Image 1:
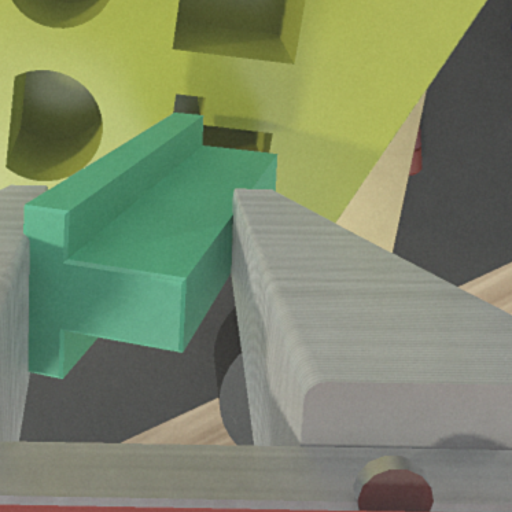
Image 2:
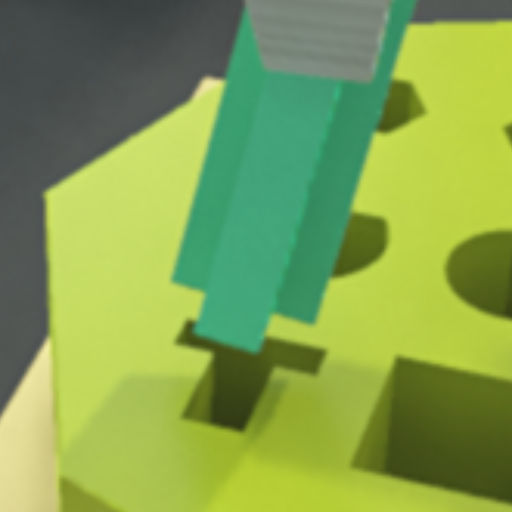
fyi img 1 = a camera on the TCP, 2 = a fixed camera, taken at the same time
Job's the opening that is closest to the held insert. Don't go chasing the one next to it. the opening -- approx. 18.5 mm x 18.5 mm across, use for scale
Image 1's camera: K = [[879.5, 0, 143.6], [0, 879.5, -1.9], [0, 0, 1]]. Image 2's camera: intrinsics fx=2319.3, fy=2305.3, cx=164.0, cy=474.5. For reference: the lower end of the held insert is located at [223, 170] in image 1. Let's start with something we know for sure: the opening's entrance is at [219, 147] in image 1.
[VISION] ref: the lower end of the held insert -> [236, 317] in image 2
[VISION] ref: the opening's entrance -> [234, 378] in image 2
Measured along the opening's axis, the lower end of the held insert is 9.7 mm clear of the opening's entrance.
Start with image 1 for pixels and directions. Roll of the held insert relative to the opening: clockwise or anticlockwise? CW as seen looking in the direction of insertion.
anticlockwise
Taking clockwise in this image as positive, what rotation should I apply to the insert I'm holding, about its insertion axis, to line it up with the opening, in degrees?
+6.2°
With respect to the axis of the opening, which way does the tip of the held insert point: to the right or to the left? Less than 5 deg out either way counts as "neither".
right
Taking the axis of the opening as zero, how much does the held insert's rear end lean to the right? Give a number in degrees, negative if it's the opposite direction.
-14.5
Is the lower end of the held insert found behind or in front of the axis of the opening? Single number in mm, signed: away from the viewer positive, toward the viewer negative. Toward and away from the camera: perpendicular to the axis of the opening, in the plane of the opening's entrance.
0
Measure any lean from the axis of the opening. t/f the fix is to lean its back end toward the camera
false
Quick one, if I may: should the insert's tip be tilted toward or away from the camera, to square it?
Toward
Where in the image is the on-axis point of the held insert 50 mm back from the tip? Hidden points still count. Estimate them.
[134, 265]
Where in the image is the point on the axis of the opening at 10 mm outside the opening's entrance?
[223, 170]
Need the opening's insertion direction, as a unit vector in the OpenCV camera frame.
[0.00, -0.23, 0.97]
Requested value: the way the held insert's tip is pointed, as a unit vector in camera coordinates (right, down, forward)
[0.30, -0.04, 0.95]
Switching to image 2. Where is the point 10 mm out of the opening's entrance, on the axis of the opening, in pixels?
[237, 314]
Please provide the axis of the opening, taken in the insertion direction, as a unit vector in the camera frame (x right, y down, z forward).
[-0.01, 0.74, 0.68]
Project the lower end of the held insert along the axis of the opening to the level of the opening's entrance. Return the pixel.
[234, 378]
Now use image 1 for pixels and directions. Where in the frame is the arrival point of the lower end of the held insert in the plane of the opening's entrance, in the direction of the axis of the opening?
[219, 148]
